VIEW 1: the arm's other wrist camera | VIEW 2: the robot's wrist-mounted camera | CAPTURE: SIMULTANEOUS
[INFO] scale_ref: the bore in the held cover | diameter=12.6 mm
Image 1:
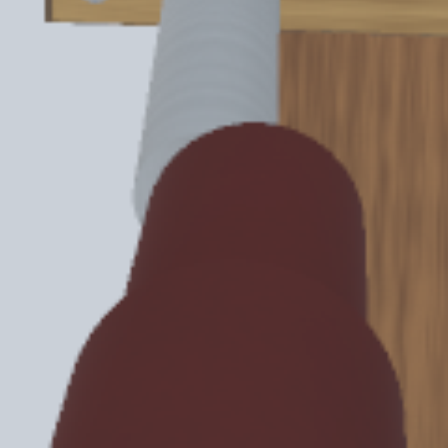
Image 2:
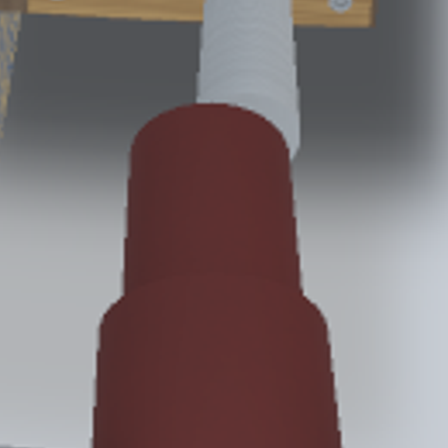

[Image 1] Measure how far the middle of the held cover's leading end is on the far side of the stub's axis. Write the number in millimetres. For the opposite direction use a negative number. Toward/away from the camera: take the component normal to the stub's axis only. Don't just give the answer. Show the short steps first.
Image 1: leading end at (255, 226), stub at (205, 197)
Image 2: leading end at (209, 157), stub at (247, 136)
Let g be the gap along the axis, d the offset away from image 1's camera, and s the offset to the right in image 1
s ≈ 4.1 mm
In image 1 it looks 1.9 mm out along the axis: 0.59 g + 0.81 d - 0.02 s = 1.9
In image 2 it looks 2.3 mm out along the axis: 0.59 g - 0.81 d - 0.03 s = 2.3
Solving: g = 3.7 mm, d = -0.3 mm
So: -0.3
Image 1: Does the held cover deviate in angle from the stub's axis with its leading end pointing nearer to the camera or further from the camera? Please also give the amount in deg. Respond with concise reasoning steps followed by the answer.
If it were straight, the held cover would be seen about 37° from end-on
It's seen about 28° from end-on
Its tail end leans 37 - 28 = 9° nearer to the camera, so its leading end points further from the camera
So: 9 degrees further
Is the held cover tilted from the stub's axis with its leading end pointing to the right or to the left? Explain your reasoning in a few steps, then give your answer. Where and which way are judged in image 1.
Leading end at (255, 226)
20 mm back along its center line: (238, 381)
If it were straight, that would be at (249, 426)
The difference has a component of 13.5 px to the left
At about 15.24 px/mm, that's 13.5 / 15.24 = 0.9 mm
Its tail end leans asin(0.9 / 20) = 3° that way, so its leading end points to the right
So: right
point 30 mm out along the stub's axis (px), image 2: (248, 327)
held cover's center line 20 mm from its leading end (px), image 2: (212, 304)
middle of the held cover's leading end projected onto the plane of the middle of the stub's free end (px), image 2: (210, 137)
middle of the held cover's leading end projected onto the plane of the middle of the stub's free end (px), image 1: (256, 196)
